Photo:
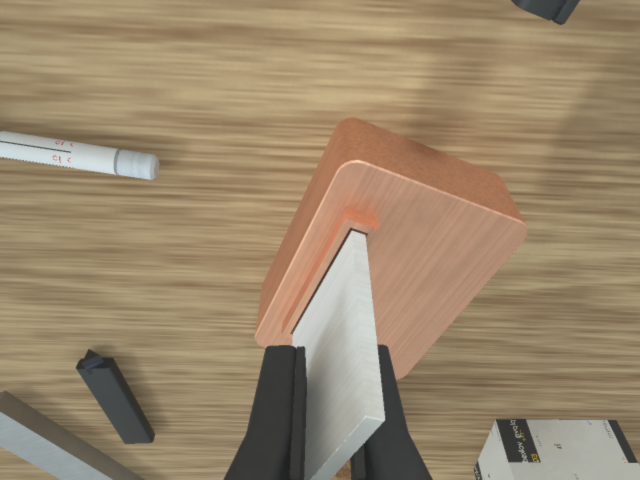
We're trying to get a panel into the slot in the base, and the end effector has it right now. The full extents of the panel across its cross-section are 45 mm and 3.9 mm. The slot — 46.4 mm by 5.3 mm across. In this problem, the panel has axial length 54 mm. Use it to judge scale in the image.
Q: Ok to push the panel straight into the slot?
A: Yes. It's lined up and straight, so slide it straight in.
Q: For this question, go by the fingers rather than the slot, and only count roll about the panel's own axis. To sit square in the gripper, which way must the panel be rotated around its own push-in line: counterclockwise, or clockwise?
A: It must be rotated counterclockwise, by 23 degrees.
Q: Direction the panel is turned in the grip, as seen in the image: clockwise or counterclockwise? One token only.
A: clockwise
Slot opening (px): (325, 288)
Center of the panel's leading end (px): (325, 288)
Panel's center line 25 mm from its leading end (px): (326, 358)
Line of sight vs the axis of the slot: 45°
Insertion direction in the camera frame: [0.00, -0.63, 0.77]
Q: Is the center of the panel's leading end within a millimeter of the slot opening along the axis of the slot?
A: Yes
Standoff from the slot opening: 0 mm
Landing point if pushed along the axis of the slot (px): (325, 287)
